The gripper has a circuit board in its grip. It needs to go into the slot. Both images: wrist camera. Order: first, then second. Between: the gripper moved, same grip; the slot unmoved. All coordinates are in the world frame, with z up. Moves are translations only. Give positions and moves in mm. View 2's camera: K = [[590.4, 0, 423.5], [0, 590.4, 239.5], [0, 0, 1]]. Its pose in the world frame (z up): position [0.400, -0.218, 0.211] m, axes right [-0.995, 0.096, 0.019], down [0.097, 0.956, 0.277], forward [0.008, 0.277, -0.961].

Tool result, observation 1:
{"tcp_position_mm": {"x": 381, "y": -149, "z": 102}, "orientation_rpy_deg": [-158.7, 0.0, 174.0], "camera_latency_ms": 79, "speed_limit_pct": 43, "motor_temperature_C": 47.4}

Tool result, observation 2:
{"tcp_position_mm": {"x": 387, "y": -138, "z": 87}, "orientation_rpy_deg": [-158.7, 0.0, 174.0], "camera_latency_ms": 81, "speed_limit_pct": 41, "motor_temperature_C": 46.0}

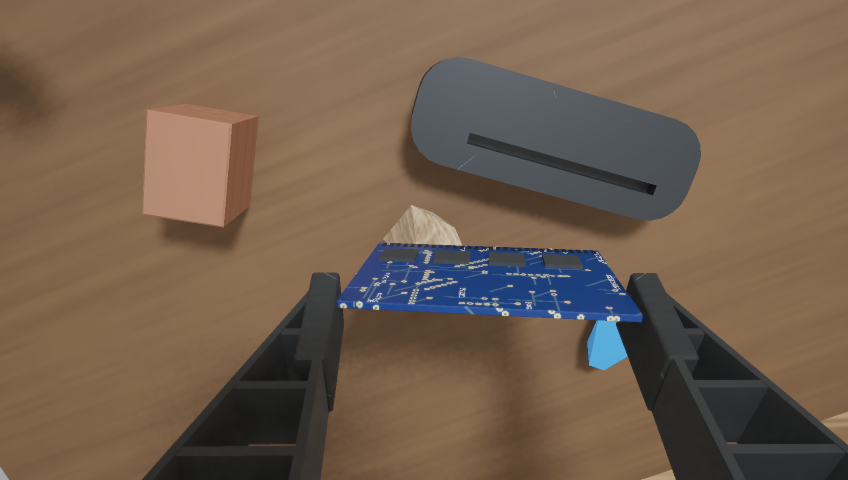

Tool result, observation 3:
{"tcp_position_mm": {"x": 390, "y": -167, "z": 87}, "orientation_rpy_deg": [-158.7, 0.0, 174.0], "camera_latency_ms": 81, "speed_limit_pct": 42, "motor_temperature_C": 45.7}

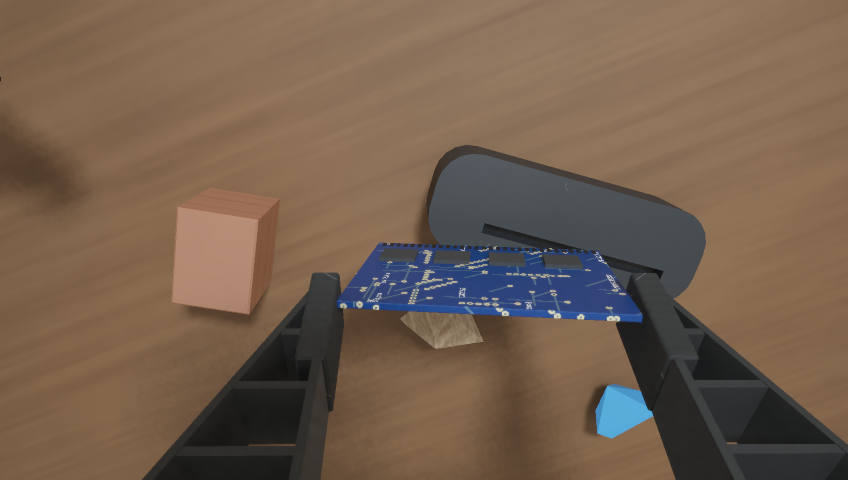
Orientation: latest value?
[-158.7, 0.0, 174.0]
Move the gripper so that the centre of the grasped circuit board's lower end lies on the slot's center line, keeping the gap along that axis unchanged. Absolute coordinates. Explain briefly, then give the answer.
Now at {"x": 390, "y": -167, "z": 87}
Move by {"x": -32, "y": 13, "z": 0}
x: 390 - 32 = 358
y: -167 + 13 = -154
z: 87 + 0 = 87
Answer: {"x": 358, "y": -154, "z": 87}
